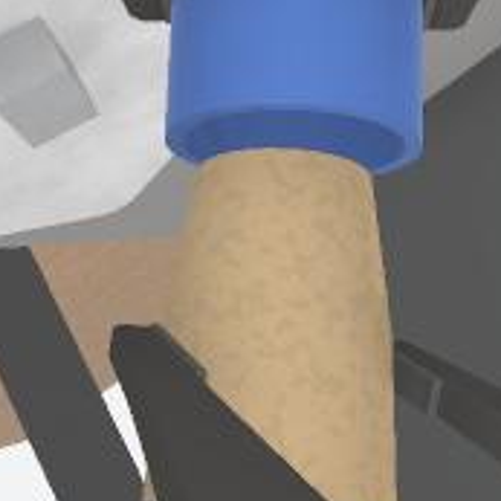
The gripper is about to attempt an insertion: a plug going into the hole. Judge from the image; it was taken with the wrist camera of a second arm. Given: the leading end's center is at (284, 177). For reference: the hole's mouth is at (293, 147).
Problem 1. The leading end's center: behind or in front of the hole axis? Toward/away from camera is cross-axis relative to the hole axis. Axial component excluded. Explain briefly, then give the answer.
Leading end at (284, 177), hole at (293, 147)
Gap along the axis ≈ 3.5 mm
Pushed straight in, it lands at (285, 153)
Its miss has a component of 6.3 px away from the viewer
Scale that way ≈ 2.08 px/mm
Offset = 6.3 / 2.08 = 3.0 mm
=> behind

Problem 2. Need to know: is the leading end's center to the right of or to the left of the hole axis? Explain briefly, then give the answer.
Leading end at (284, 177), hole at (293, 147)
Gap along the axis ≈ 3.5 mm
Pushed straight in, it lands at (285, 153)
Its miss has a component of 8.5 px to the left
Scale that way ≈ 7.06 px/mm
Offset = 8.5 / 7.06 = 1.2 mm
=> left

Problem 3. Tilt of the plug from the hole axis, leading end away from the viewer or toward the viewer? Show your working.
If it were straight, the plug would be seen about 74° from end-on
It's seen about 72° from end-on
Its back end leans 74 - 72 = 2° toward the viewer, so its leading end points away from the viewer
=> away

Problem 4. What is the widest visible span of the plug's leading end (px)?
173 px

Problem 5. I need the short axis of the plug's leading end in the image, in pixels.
53 px

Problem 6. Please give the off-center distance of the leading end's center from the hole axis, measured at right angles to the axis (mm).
3.3 mm
